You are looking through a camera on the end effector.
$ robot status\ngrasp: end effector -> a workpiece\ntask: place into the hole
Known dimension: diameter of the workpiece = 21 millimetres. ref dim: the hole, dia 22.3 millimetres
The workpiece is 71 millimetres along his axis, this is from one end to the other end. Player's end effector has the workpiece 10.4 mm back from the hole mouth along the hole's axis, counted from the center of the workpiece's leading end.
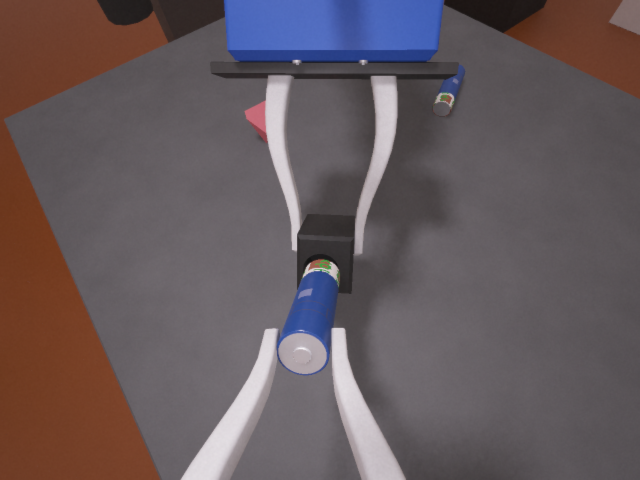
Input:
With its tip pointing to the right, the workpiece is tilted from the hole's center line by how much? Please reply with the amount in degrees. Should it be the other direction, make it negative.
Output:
1

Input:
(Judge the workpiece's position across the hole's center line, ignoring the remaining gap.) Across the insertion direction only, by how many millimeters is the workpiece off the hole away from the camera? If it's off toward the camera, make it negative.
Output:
-2.0 mm

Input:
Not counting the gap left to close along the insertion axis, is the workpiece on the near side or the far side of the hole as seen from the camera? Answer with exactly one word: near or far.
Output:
near
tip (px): (322, 275)
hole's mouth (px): (320, 270)
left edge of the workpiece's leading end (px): (304, 271)
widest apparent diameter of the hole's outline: 36 px
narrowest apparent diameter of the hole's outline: 33 px
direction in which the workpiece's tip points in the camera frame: [0.12, -0.33, 0.94]
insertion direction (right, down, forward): [0.10, -0.33, 0.94]
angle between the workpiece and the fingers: 7°
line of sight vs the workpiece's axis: 26°
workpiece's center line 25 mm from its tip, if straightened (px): (317, 296)
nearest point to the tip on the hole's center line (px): (319, 278)
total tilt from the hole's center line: 1°
